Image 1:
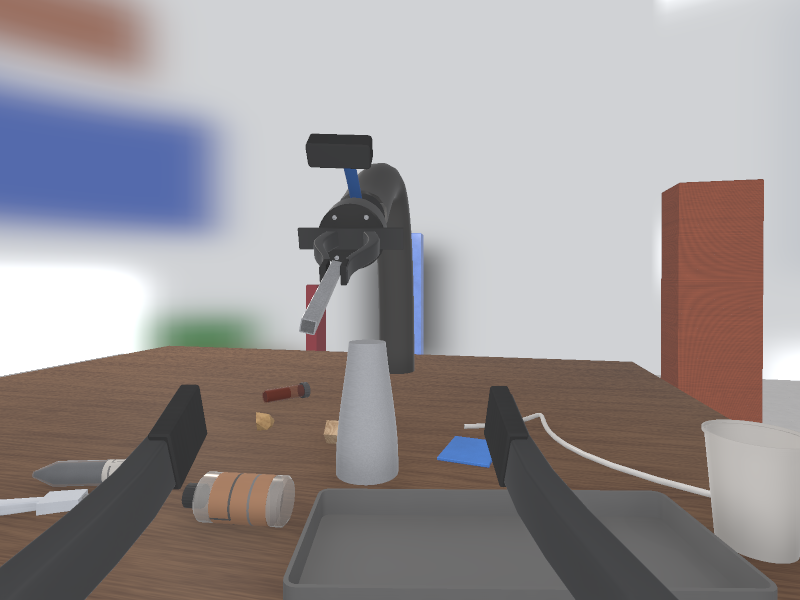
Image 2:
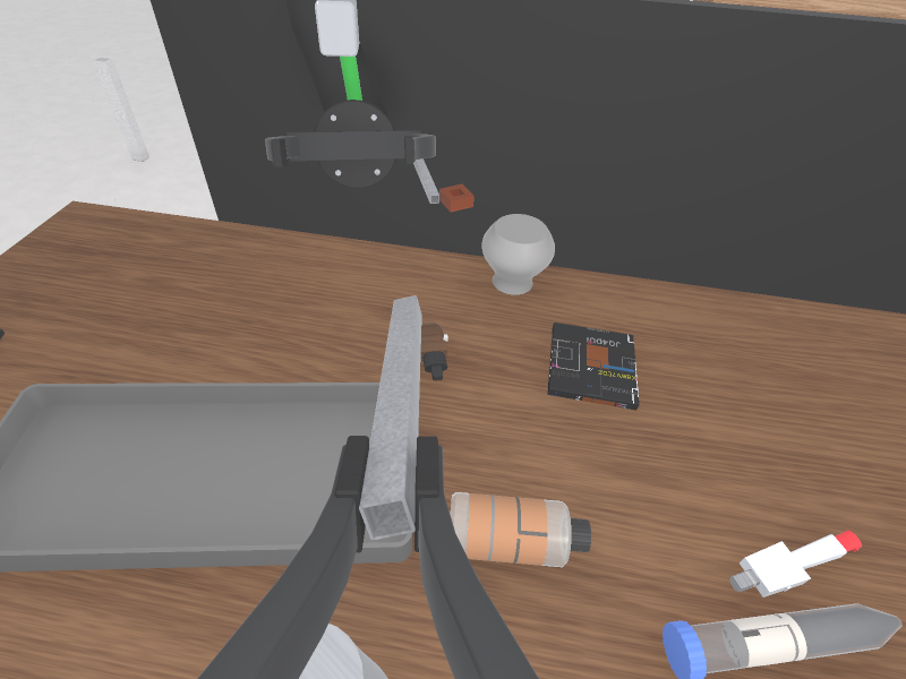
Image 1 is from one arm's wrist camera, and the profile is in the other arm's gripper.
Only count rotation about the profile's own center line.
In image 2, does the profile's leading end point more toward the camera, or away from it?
away
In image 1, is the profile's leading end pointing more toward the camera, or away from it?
toward
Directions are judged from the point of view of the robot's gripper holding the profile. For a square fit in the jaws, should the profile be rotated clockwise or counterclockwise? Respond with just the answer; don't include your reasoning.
clockwise
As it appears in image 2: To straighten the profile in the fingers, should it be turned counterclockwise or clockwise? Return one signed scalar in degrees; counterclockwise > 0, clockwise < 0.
-14
